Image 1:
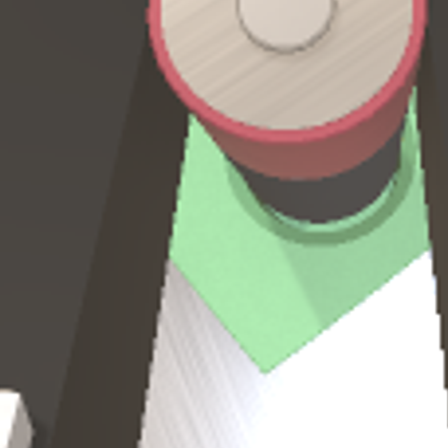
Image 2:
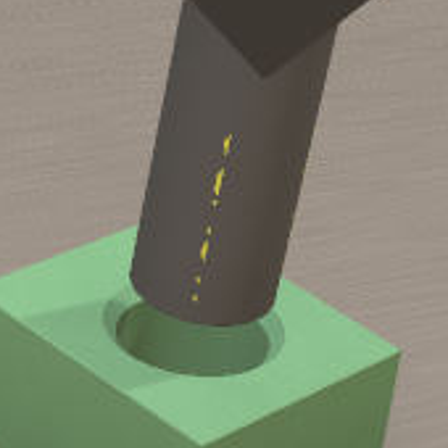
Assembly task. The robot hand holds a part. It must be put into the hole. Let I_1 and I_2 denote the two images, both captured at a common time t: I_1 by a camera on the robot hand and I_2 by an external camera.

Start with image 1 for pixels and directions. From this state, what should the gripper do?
Swing the part's upper end 3.4 degrees toward the bottom of the picture, pivoting on its tip. Then guide it straight in.
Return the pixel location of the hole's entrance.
(320, 153)
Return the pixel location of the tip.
(318, 146)
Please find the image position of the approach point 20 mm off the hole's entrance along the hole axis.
(315, 138)
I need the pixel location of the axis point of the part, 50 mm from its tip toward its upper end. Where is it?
(299, 65)
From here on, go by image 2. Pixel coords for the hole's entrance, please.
(194, 325)
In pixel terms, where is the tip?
(202, 287)
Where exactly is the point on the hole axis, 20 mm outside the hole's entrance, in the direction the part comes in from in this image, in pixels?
(211, 204)
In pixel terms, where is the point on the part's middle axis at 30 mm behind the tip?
(241, 101)
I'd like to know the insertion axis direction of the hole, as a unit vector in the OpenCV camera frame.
[-0.16, 0.85, 0.50]
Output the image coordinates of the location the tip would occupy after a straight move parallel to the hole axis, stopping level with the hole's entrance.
(196, 325)
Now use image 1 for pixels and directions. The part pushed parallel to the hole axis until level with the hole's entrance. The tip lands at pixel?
(320, 150)
